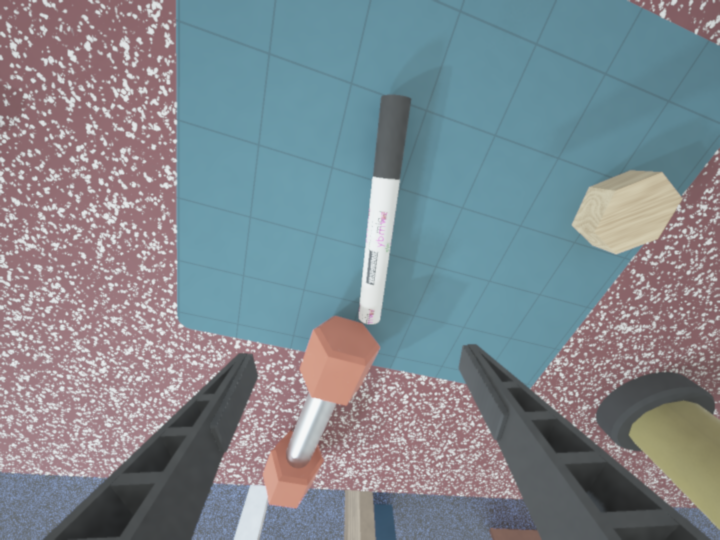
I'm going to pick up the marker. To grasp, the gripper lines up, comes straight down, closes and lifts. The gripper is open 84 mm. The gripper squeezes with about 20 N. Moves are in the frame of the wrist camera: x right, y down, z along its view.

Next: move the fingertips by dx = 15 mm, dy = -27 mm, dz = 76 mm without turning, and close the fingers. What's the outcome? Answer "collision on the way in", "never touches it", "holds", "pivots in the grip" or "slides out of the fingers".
holds

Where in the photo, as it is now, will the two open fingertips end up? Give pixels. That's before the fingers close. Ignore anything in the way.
(321, 286) and (439, 282)

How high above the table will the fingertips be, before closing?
8 mm
